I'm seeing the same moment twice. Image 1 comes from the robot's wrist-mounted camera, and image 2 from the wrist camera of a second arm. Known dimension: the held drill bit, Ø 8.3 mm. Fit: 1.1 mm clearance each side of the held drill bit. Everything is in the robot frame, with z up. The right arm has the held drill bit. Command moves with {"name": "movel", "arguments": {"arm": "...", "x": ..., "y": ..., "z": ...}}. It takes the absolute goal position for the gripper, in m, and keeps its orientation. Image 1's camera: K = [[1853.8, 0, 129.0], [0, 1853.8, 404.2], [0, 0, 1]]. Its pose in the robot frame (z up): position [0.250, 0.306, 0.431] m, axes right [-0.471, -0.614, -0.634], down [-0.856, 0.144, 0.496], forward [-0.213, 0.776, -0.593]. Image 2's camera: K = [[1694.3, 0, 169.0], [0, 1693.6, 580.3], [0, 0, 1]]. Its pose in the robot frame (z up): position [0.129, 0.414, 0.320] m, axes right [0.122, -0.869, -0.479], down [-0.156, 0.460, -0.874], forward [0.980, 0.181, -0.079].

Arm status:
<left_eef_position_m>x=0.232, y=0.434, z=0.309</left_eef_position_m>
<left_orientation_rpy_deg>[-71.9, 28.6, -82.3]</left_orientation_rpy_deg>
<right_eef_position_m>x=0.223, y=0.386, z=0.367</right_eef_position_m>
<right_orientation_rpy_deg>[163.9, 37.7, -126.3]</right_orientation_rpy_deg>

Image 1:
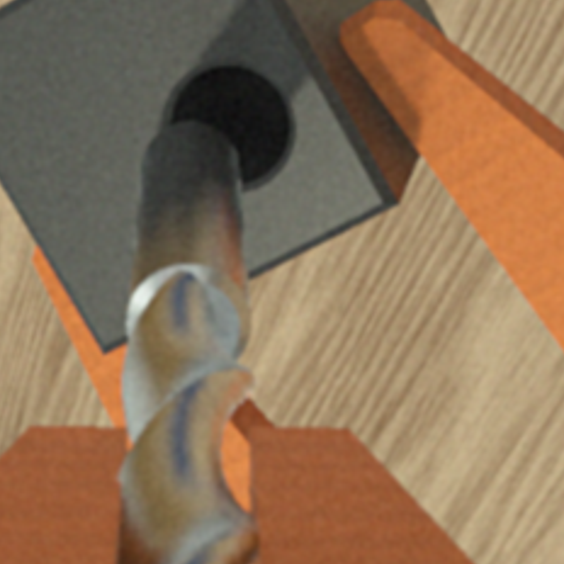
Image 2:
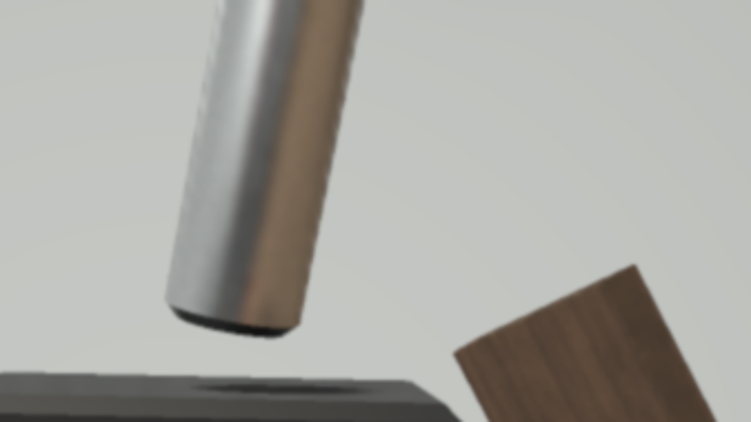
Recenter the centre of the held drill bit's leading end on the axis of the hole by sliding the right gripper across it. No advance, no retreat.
{"name": "movel", "arguments": {"arm": "right", "x": 0.224, "y": 0.383, "z": 0.365}}

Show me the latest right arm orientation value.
[163.9, 37.7, -126.3]

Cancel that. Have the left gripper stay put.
{"name": "movel", "arguments": {"arm": "left", "x": 0.232, "y": 0.434, "z": 0.309}}
